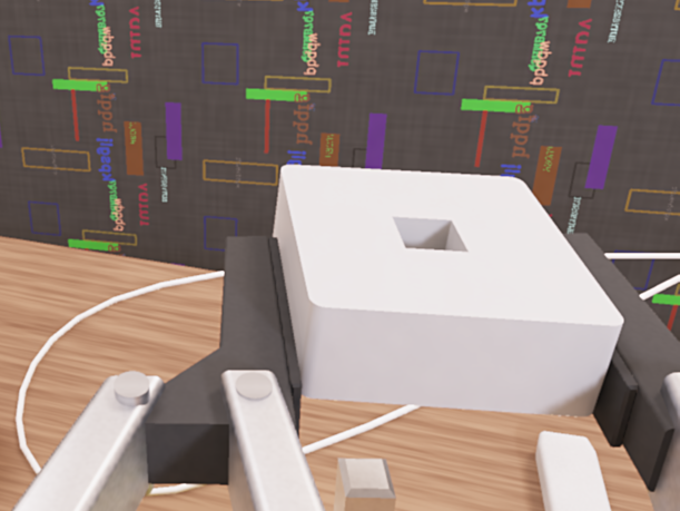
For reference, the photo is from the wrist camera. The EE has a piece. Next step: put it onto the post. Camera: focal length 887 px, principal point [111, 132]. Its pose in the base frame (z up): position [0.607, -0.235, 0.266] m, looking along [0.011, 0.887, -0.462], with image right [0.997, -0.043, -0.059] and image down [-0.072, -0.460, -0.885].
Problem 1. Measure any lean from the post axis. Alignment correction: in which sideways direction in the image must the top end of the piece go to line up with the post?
Left
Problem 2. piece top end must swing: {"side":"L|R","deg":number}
{"side":"L","deg":4}
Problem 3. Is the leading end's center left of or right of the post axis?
Right
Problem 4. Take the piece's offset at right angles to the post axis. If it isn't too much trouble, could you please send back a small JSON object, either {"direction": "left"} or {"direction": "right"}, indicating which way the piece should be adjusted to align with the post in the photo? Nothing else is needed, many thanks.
{"direction": "left"}
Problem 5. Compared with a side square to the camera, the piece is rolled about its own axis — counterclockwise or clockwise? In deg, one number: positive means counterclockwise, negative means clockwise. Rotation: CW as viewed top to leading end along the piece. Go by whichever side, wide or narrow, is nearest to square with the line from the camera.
19
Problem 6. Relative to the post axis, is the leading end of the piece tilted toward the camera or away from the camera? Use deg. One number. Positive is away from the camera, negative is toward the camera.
-4
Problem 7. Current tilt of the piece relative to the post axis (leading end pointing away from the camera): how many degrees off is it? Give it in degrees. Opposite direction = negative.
-4
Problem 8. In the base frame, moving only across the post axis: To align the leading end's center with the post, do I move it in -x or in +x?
-x
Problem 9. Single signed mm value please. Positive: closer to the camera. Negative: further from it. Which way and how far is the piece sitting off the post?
-2.8
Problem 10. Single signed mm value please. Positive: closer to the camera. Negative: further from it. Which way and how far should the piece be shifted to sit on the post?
2.8
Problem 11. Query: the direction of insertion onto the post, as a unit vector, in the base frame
[0.00, 0.00, -1.00]
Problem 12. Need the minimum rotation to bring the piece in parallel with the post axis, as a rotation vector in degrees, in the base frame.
[2, -5, 0]
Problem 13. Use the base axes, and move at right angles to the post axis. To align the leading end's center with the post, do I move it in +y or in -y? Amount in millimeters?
1.1 mm -y
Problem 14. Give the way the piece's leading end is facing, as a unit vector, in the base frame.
[-0.09, -0.03, -1.00]
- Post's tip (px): [366, 473]
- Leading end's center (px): [411, 318]
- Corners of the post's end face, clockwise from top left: [345, 458], [381, 459], [389, 488], [351, 488]
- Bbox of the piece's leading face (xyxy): [270, 241, 597, 419]
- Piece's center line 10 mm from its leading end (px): [422, 263]
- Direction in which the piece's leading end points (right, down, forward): [-0.03, 0.90, 0.43]
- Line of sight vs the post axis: 42 degrees
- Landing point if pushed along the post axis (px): [393, 466]
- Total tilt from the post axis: 5 degrees
